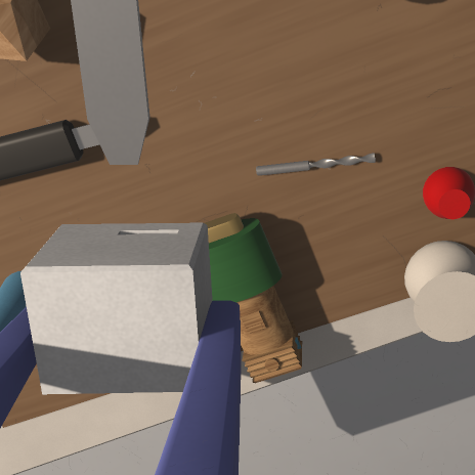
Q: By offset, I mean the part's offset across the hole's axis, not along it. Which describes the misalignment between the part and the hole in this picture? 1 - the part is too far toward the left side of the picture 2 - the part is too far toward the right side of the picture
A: 1

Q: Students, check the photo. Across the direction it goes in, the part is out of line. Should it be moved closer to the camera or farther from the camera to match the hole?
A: Farther

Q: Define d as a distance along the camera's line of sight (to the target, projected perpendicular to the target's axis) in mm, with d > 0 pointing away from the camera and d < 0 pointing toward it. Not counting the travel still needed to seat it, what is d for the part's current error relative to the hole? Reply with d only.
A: -5.1

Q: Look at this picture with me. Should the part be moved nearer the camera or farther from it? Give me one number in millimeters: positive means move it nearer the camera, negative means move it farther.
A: -5.1 mm

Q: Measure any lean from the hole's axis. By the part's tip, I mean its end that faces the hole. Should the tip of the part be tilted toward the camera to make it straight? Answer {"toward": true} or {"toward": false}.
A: {"toward": true}
